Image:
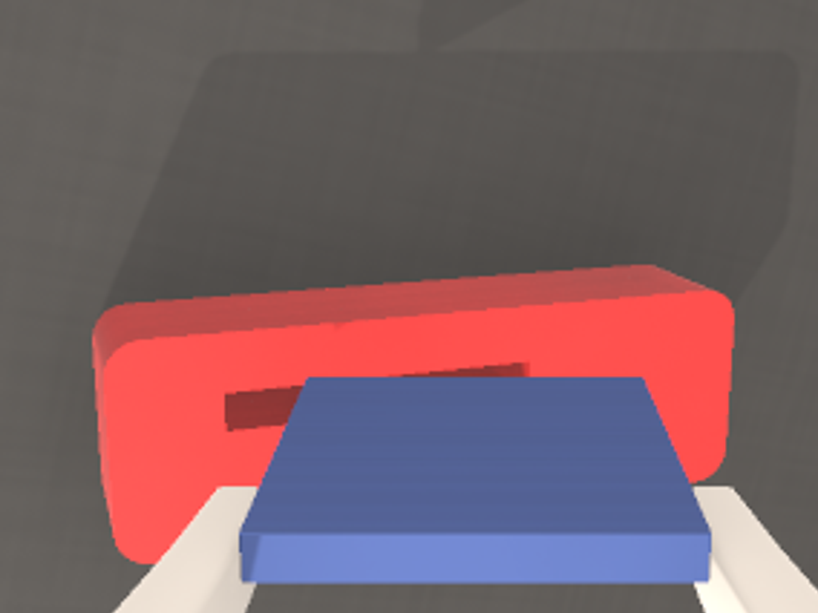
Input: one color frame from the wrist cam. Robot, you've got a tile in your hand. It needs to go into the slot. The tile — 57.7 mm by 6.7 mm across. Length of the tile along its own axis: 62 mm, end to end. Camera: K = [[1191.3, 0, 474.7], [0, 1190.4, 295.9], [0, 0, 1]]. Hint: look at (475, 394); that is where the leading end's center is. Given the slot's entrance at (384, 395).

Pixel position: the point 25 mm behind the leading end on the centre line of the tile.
(475, 447)
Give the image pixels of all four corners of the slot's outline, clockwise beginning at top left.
(224, 393), (530, 361), (529, 396), (225, 431)
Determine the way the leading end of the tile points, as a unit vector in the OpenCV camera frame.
[0.00, -0.25, 0.97]
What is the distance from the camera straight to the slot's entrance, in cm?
22.0 cm
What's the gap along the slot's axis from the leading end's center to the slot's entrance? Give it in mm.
17 mm
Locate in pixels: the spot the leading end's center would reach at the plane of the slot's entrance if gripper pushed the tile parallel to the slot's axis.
(441, 366)
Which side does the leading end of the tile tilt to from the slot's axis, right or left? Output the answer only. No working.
right
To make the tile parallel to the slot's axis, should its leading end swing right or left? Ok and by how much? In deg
left, 21 degrees
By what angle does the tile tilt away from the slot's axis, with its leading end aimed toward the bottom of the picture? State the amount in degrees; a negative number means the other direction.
0
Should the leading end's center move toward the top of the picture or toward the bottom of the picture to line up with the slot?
down
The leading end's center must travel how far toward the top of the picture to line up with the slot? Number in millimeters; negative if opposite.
-4
